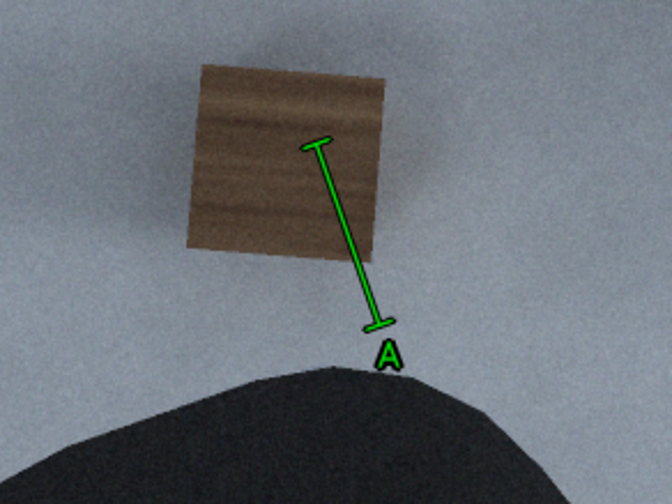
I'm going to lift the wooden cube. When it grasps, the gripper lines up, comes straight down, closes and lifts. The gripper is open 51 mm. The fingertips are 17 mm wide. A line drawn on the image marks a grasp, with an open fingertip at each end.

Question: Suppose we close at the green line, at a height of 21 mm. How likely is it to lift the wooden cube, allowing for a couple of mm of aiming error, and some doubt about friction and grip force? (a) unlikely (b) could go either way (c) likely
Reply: a
